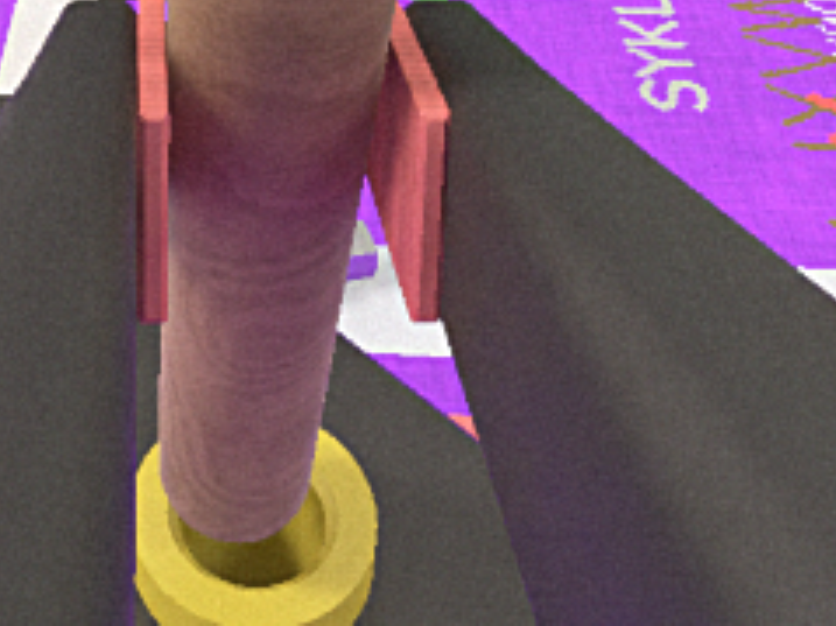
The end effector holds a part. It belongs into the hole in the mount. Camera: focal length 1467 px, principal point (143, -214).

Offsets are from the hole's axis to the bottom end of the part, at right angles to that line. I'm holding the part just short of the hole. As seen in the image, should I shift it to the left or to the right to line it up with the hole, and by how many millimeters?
To the right, 2 mm

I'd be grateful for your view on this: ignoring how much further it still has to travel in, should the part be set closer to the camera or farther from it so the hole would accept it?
farther

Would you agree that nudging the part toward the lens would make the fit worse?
Yes

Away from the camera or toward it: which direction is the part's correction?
Away from the camera.

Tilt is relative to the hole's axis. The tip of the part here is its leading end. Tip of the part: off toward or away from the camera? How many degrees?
Away, 14.0°

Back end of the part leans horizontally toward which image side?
Right
